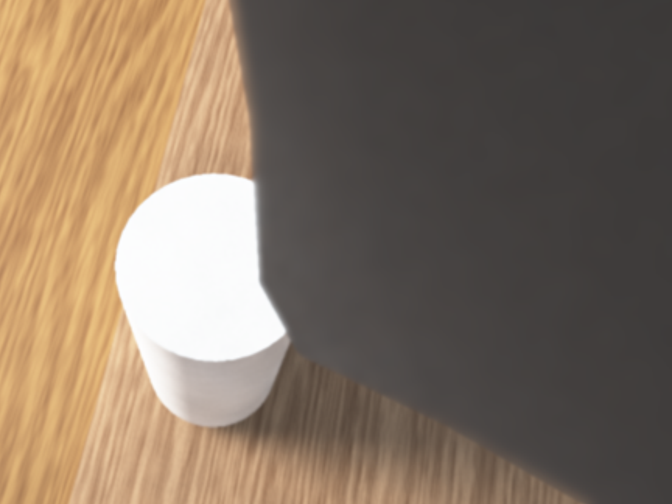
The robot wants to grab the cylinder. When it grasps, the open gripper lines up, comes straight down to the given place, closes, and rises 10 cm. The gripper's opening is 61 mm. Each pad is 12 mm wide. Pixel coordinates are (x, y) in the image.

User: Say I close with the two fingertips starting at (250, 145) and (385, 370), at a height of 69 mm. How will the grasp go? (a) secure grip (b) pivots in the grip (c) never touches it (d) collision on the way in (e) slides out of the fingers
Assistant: e
